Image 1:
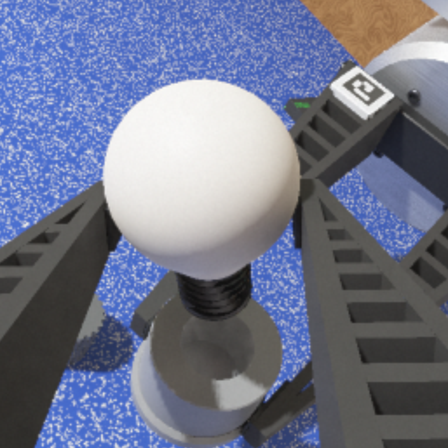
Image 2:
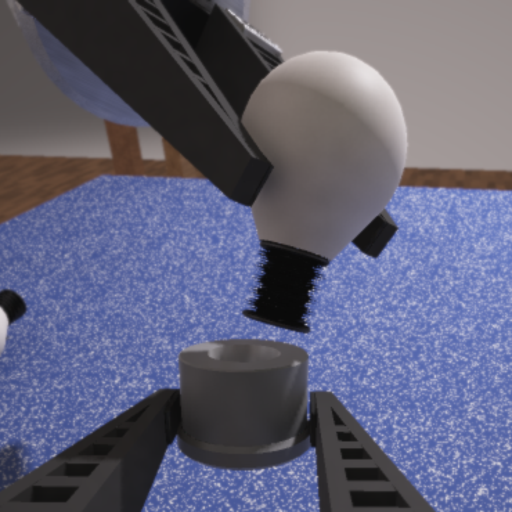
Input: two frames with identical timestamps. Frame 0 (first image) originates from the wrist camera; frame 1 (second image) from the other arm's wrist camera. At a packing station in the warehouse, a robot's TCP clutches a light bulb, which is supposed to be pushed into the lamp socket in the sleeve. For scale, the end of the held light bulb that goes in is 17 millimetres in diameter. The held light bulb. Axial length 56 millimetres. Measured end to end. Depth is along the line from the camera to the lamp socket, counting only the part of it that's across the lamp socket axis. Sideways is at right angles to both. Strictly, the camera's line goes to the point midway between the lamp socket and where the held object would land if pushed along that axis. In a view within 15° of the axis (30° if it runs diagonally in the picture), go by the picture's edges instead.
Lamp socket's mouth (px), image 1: (217, 343)
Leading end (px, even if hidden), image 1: (215, 291)
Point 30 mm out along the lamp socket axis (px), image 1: (251, 279)
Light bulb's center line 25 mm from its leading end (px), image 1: (208, 222)
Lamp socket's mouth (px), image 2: (244, 352)
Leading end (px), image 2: (275, 324)
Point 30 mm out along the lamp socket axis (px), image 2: (242, 222)
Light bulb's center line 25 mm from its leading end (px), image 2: (305, 214)
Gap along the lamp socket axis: 8.2 mm
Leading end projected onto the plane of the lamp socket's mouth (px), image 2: (275, 358)
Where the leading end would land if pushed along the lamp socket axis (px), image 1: (208, 307)
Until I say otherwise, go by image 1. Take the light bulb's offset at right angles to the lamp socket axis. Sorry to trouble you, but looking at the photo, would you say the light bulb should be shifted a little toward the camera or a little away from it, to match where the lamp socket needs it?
toward
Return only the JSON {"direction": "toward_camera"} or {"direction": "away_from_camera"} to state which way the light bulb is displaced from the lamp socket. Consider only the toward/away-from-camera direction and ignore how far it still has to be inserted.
{"direction": "away_from_camera"}
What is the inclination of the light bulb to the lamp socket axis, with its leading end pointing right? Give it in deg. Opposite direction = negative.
16
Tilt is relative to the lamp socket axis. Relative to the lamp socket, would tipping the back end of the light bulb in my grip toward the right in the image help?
Yes
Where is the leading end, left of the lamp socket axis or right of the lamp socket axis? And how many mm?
5.7 mm left
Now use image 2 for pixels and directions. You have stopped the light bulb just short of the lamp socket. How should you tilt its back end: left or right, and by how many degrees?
Left, 15°
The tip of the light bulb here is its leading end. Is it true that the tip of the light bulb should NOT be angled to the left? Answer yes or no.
yes
